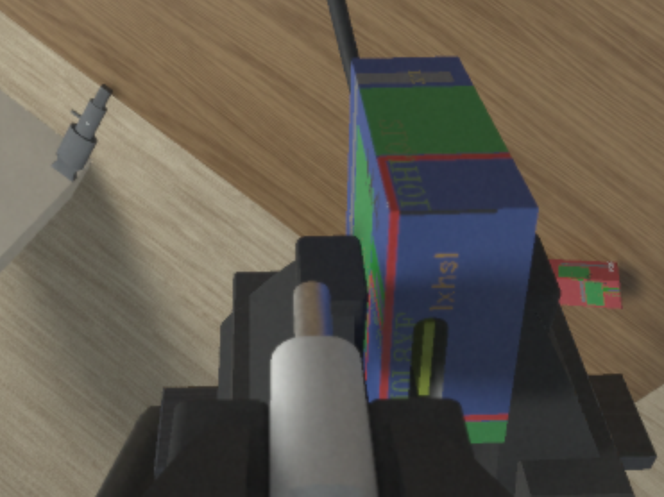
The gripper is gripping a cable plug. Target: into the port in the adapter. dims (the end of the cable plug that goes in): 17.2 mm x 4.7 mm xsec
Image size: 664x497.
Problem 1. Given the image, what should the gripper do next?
Move the cable plug 14.9 mm to the right and 10.3 mm away from the viewer. Then push it straight in.
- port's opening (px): [427, 364]
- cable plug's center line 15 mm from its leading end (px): [317, 438]
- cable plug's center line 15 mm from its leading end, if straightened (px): [320, 438]
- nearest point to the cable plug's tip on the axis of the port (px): [428, 368]
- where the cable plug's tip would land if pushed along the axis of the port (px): [311, 326]
